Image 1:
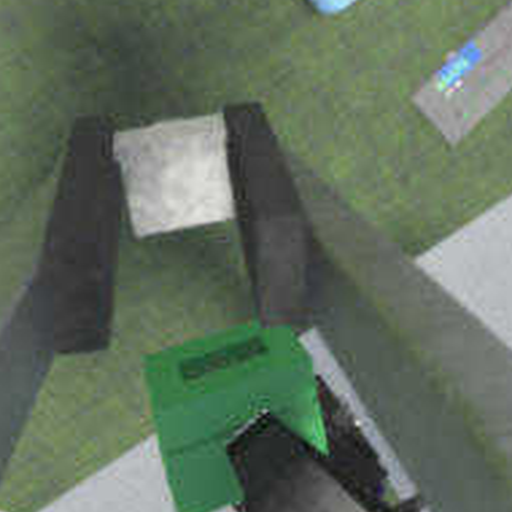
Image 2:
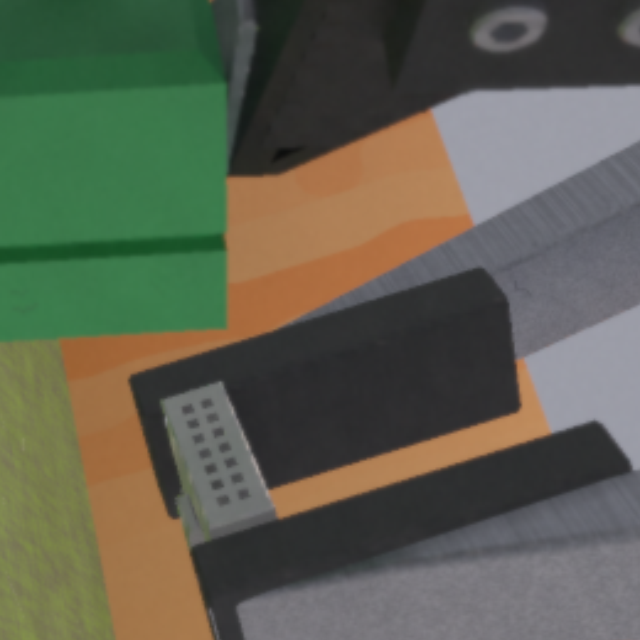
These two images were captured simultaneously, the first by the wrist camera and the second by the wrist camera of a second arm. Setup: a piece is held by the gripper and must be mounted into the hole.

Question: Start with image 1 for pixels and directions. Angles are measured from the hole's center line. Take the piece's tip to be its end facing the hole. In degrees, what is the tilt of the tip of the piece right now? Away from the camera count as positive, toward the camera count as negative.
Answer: +8.5°

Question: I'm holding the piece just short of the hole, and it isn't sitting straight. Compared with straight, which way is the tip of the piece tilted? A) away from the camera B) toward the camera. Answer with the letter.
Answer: A

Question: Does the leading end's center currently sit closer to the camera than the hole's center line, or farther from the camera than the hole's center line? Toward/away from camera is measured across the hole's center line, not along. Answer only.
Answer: Closer

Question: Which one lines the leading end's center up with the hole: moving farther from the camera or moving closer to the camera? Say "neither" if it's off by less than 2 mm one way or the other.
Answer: Farther

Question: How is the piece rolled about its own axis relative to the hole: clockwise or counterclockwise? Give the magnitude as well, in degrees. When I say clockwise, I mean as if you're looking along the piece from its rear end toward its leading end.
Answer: Clockwise, 11.1°

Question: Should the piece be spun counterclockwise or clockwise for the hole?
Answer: Counterclockwise

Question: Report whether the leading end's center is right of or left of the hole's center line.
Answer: Left

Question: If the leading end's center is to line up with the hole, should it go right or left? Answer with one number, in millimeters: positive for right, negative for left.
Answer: 2.2
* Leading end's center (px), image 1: [185, 218]
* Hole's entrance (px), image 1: [223, 357]
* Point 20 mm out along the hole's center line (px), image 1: [205, 261]
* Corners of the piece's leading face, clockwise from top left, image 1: [136, 218], [231, 199], [235, 217], [136, 237]
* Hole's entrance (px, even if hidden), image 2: [92, 211]
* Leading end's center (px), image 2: [214, 450]
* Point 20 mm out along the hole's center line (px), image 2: [104, 385]
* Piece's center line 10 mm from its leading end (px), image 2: [230, 516]
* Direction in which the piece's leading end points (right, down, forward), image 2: [-0.22, -0.80, -0.56]
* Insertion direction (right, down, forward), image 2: [-0.08, -0.83, -0.56]
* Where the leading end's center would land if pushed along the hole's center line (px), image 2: [210, 175]
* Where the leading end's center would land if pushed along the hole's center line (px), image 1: [217, 392]

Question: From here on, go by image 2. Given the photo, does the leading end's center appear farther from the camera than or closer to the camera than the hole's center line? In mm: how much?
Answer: Farther, 4.2 mm

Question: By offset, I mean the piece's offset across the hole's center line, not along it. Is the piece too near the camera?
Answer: No
